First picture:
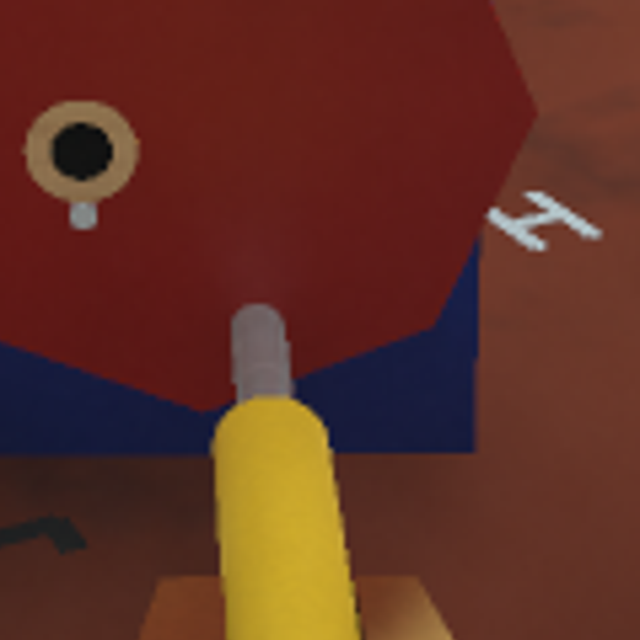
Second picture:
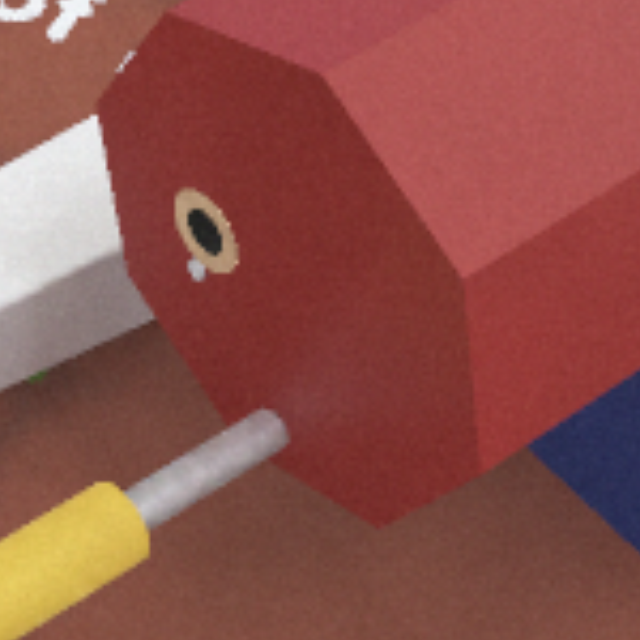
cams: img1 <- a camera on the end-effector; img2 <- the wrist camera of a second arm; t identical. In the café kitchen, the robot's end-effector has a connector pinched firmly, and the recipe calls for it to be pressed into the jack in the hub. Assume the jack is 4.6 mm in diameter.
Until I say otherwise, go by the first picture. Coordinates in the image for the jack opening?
x=81, y=151
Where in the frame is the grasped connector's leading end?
x=256, y=325
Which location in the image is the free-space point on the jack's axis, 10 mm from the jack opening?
x=76, y=211
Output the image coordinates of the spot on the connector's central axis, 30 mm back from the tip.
x=281, y=546
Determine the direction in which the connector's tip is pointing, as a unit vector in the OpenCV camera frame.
[0.03, -0.27, 0.96]
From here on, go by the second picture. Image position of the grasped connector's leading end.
x=276, y=425
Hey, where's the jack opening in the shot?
x=205, y=231
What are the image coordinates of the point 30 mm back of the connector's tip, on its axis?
x=10, y=588
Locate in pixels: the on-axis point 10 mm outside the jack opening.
x=115, y=283
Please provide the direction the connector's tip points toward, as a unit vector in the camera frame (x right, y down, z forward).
[0.81, -0.43, 0.40]
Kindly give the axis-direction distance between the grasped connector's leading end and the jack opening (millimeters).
0.2 mm
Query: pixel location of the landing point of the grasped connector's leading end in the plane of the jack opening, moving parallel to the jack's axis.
x=278, y=424
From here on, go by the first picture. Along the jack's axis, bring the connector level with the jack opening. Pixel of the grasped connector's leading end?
x=256, y=323
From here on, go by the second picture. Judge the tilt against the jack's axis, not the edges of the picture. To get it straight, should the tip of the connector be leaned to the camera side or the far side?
Lean it 1.9° to the camera side.
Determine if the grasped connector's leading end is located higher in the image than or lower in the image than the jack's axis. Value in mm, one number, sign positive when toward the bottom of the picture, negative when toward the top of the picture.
17.8
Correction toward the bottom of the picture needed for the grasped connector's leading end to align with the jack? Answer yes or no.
No
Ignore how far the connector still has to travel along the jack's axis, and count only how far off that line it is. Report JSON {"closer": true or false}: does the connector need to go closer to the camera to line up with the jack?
{"closer": true}
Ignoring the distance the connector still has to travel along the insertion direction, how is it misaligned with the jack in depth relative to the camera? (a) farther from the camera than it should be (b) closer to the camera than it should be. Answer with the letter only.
a
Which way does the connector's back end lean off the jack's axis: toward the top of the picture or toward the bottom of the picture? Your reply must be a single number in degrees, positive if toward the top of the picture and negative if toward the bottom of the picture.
0.6
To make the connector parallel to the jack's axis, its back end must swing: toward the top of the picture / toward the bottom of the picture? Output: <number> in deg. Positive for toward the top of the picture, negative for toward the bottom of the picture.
-0.6
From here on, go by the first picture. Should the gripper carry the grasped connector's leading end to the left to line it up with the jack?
Yes
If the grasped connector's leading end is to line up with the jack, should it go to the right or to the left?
Left
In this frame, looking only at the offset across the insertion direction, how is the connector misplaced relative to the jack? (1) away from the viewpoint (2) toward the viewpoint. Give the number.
1
